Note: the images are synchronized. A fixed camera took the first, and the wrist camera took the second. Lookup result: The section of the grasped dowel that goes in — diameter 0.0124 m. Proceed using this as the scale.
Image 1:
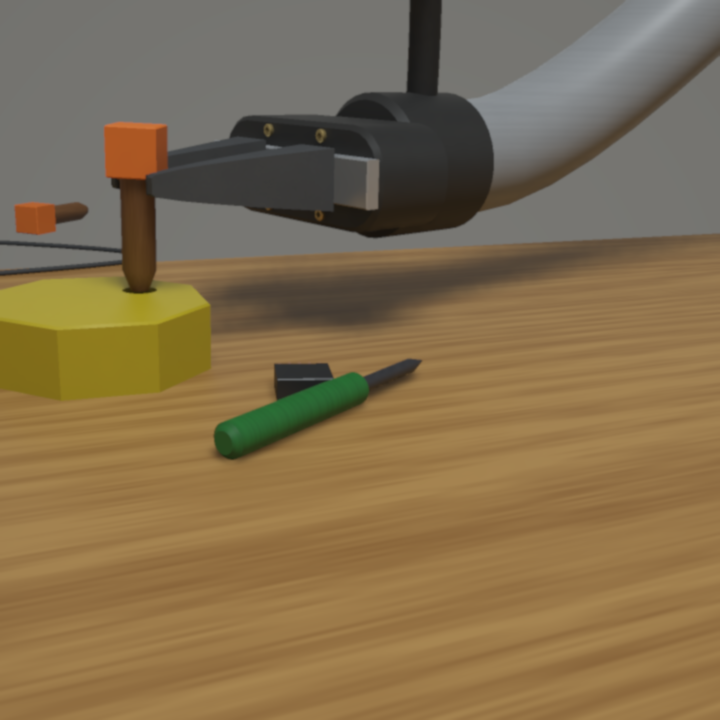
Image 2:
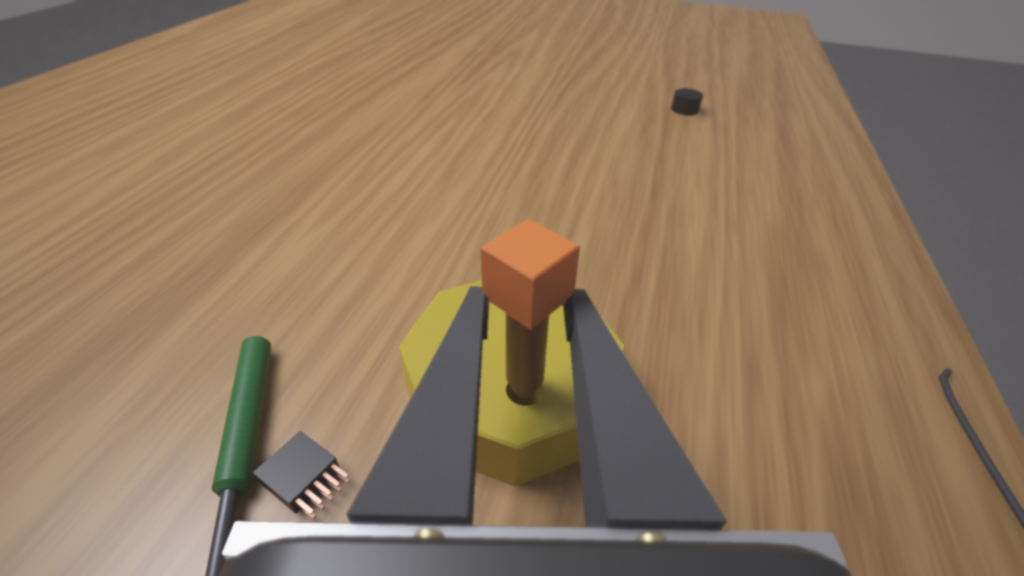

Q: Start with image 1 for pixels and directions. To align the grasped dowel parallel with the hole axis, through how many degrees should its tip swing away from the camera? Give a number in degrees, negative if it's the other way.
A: -1

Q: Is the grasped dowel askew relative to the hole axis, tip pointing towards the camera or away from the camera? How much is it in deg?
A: 1 degree away

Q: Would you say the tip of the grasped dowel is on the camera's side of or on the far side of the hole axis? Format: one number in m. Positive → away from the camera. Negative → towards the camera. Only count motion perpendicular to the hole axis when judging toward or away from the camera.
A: 0.0000
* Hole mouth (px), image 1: (139, 290)
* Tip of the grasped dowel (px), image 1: (139, 289)
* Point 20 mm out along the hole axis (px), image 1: (137, 236)
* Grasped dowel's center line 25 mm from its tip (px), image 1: (138, 222)
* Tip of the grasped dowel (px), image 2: (524, 389)
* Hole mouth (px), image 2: (524, 389)
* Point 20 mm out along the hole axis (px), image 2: (527, 350)
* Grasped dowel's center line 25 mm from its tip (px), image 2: (526, 338)
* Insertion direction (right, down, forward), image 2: [-0.03, 0.74, 0.68]
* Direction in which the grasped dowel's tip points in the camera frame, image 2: [-0.01, 0.74, 0.67]
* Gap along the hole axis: 0.0002 m
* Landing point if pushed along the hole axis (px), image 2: (524, 390)
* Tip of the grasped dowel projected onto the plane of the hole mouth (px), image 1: (139, 290)
